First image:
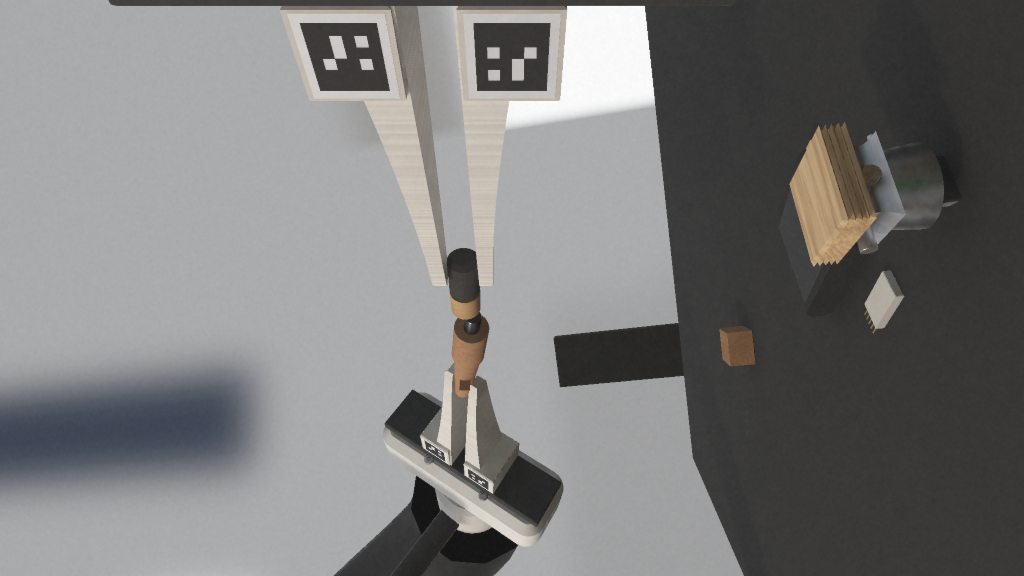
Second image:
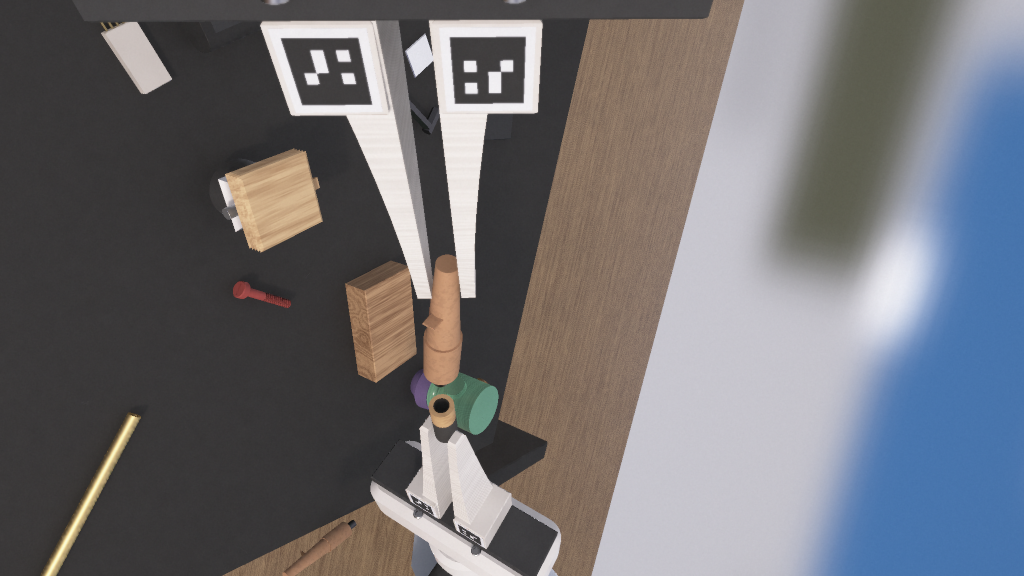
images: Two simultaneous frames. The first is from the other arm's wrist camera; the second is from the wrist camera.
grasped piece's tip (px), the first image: (473, 316)
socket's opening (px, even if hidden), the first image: (465, 307)
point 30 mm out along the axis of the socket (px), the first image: (468, 356)
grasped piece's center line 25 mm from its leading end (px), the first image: (468, 350)
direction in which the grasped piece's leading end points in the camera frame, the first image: [0.13, -0.54, -0.83]
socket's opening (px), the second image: (441, 405)
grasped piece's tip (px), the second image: (440, 380)
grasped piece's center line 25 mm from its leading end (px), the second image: (443, 340)
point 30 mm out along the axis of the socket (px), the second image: (433, 362)
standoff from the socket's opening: 11 mm
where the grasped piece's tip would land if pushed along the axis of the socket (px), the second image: (443, 394)
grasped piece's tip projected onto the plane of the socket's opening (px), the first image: (472, 297)
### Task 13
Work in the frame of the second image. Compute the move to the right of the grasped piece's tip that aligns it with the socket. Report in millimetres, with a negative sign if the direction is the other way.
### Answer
-1
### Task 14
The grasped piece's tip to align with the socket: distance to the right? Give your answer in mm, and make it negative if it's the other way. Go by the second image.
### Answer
-1
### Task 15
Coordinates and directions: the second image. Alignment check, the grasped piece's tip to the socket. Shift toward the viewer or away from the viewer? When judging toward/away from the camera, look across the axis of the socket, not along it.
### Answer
toward
